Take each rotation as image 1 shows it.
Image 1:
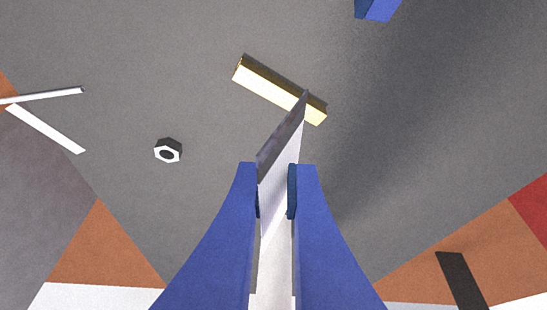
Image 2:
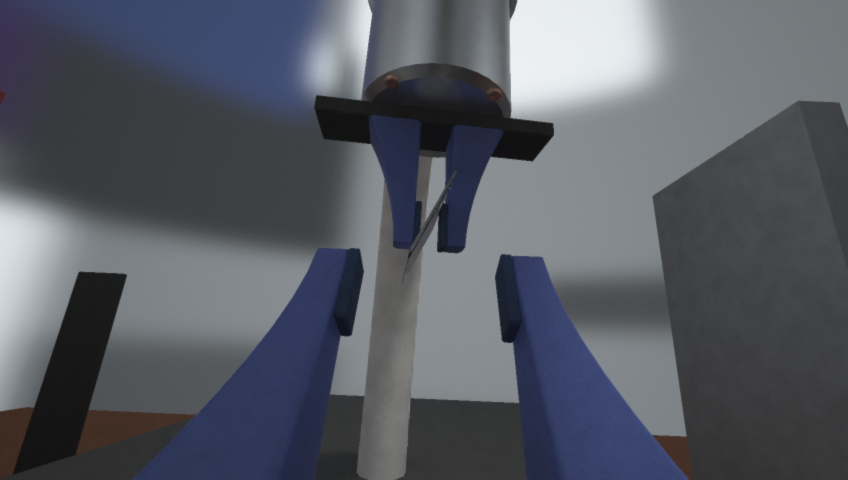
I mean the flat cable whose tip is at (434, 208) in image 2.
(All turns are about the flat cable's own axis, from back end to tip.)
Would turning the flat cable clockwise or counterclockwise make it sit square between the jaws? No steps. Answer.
Counterclockwise
